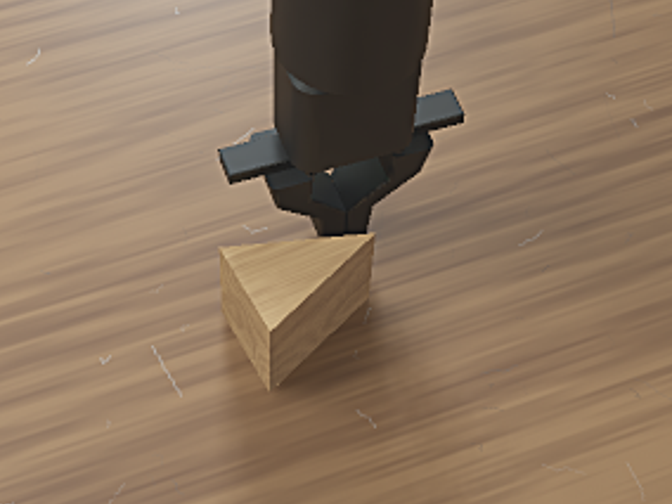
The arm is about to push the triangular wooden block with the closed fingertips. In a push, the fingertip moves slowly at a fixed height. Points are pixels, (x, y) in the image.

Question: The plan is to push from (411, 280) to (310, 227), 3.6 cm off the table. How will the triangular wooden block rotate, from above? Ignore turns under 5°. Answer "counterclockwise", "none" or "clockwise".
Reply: counterclockwise

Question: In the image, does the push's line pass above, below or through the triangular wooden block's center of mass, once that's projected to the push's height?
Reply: Above it

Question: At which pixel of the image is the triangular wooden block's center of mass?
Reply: (287, 302)

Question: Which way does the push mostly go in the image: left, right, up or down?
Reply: left
